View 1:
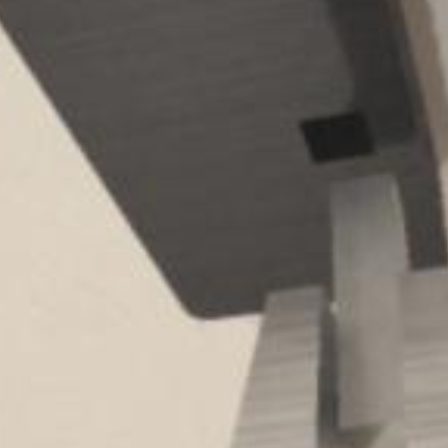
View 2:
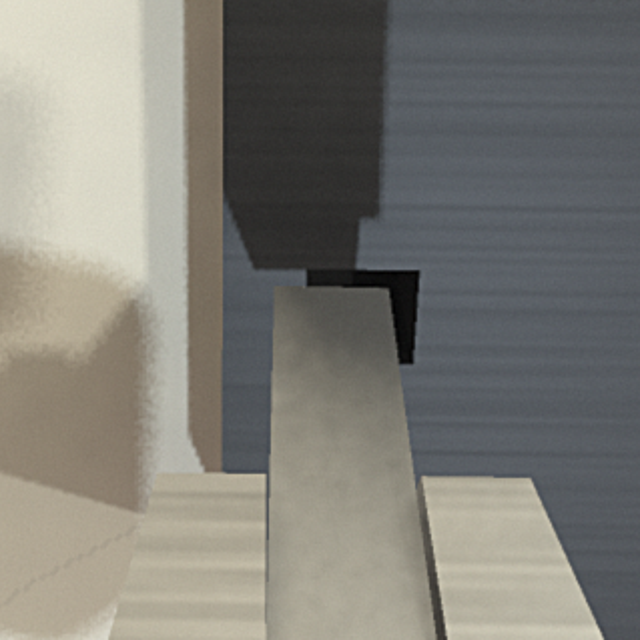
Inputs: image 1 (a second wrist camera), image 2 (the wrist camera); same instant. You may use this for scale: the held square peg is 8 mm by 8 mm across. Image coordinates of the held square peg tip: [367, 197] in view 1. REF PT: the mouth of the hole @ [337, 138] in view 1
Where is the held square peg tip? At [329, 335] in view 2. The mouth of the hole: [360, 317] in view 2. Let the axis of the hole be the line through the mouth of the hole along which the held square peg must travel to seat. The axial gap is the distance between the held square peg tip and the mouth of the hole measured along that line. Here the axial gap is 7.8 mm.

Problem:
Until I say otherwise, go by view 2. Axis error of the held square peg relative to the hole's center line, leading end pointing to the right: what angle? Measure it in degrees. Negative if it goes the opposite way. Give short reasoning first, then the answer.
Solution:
Leading end at [329, 335]
20 mm back along its center line: [340, 545]
If it were straight, that would be at [348, 545]
The difference has a component of 8.2 px to the left
At about 17.94 px/mm, that's 8.2 / 17.94 = 0.5 mm
Its rear end leans asin(0.5 / 20) = 1° that way, so its leading end points to the right
Answer: +1

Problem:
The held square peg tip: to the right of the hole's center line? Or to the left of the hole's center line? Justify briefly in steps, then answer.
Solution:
Leading end at [329, 335], hole at [360, 317]
Gap along the axis ≈ 7.8 mm
Pushed straight in, it lands at [323, 275]
Its miss has a component of 31.8 px to the left
Scale that way ≈ 12.84 px/mm
Offset = 31.8 / 12.84 = 2.5 mm
Answer: left

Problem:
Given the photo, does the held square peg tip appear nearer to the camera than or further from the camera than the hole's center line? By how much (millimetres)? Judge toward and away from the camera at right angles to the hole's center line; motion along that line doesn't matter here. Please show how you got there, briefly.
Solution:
View 2: leading end at [329, 335], hole at [360, 317]
View 1: leading end at [367, 197], hole at [337, 138]
Let g be the gap along the axis, d the offset away from view 2's camera, and s the offset to the right in view 2
s ≈ -2.5 mm
In view 2 it looks 0.9 mm out along the axis: 0.56 g + 0.82 d + 0.02 s = 0.9
In view 1 it looks 7.8 mm out along the axis: 0.72 g - 0.65 d + 0.24 s = 7.8
Solving: g = 7.9 mm, d = -4.2 mm
Answer: 4.2 mm nearer
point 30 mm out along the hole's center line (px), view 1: [340, 337]
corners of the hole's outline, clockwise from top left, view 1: [297, 121], [362, 110], [376, 154], [314, 164]
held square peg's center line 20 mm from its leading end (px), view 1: [377, 333]
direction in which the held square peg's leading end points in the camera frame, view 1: [-0.05, -0.67, 0.74]
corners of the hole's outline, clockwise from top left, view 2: [306, 268], [420, 270], [413, 365], [303, 363]
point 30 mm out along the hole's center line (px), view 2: [402, 629]
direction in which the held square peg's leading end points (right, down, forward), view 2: [0.03, -0.36, 0.93]
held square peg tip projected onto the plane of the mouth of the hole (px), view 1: [365, 153]

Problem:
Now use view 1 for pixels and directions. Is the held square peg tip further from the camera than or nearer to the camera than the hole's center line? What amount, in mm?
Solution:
3.1 mm further

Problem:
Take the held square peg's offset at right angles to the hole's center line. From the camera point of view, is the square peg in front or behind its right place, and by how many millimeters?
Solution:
Behind, 3.1 mm
